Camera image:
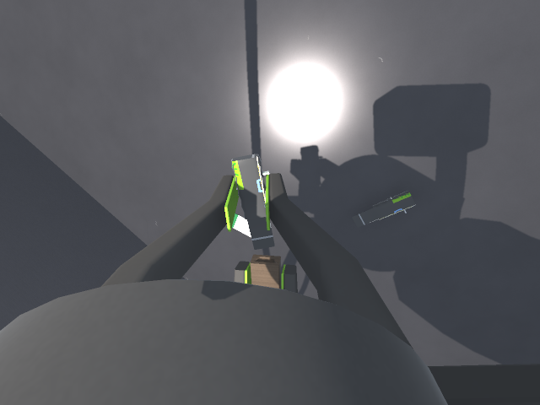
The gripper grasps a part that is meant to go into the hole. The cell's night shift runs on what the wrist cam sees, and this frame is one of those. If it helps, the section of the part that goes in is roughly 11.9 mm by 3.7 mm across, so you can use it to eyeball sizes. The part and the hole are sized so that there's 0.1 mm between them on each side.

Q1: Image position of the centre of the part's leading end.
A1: (264, 246)
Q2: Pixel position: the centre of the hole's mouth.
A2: (265, 259)
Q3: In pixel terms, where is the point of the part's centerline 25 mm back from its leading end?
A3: (255, 207)
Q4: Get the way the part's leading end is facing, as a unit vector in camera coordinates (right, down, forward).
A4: [0.17, 0.90, 0.39]
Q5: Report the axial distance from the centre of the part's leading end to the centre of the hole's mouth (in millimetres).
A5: 10.7
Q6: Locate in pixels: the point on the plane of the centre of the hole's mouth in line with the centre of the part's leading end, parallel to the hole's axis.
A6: (265, 262)
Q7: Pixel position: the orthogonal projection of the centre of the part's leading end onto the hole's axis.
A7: (265, 244)
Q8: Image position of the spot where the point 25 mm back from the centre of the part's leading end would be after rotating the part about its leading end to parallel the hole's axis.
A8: (262, 206)
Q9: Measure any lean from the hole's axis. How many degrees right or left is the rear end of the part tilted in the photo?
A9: 8.6° left.
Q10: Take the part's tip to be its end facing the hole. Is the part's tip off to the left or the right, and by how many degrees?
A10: The right, 8.6°
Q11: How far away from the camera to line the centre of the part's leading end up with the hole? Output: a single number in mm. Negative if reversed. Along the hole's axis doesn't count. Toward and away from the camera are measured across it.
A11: 2.3
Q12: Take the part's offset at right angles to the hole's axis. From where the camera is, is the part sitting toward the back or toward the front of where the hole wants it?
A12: front
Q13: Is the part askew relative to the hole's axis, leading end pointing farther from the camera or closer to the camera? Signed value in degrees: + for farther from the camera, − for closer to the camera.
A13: 0.3
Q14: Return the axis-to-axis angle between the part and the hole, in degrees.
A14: 8.6
